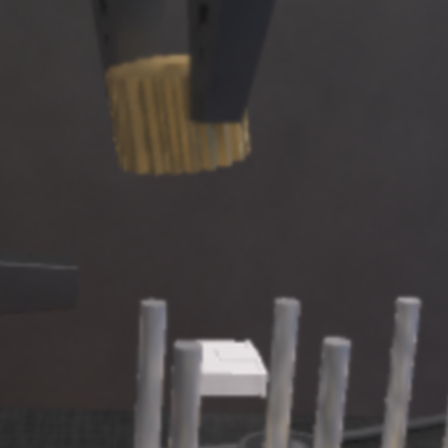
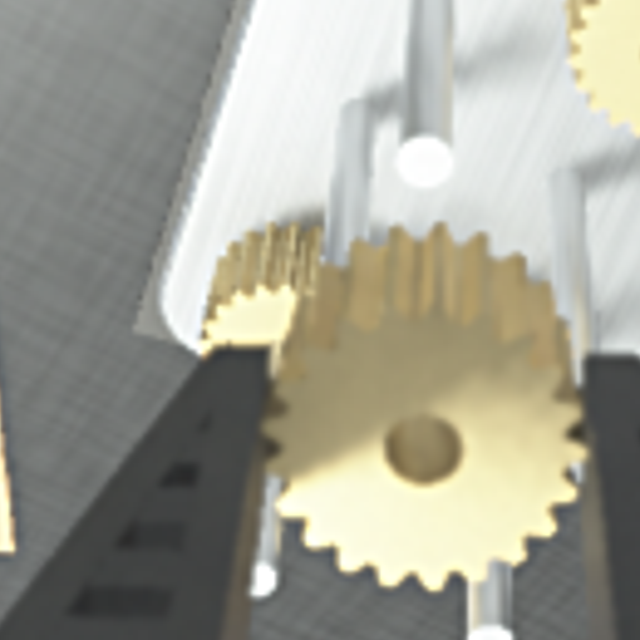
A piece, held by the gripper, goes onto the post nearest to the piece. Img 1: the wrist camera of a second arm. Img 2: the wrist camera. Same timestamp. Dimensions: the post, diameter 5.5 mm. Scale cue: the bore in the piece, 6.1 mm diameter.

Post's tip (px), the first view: [188, 345]
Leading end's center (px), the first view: [184, 156]
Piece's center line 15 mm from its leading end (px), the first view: [174, 73]
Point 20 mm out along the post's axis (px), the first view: [194, 242]
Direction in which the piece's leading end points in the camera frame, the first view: [0.07, 0.92, 0.39]
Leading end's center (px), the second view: [427, 358]
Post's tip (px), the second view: [424, 162]
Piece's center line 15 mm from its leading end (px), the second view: [424, 442]
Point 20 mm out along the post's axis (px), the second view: [420, 276]
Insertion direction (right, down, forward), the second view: [0.01, -0.64, 0.77]
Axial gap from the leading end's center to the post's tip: 35.9 mm
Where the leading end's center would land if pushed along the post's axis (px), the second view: [433, 138]
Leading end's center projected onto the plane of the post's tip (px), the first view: [174, 345]

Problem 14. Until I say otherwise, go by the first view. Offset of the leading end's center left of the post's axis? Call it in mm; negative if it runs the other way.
2.7

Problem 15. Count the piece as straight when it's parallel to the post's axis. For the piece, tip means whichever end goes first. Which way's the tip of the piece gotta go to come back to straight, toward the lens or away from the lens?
Toward

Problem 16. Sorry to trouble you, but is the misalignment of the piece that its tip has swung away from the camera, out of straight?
Yes

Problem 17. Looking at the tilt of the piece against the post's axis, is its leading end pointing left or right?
Right

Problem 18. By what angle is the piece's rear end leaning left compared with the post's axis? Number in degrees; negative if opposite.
10

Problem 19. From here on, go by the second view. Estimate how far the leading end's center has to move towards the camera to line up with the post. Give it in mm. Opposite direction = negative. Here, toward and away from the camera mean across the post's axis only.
-2.7

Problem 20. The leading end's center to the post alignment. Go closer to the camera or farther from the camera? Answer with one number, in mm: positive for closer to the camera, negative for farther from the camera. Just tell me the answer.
-2.7
